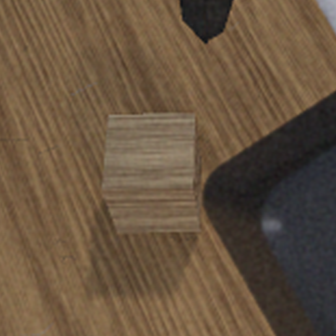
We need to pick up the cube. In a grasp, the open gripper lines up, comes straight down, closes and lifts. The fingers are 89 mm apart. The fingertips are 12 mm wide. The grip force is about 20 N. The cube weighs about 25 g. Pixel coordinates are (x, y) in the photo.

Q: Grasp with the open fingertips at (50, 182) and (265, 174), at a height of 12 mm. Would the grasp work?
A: Yes
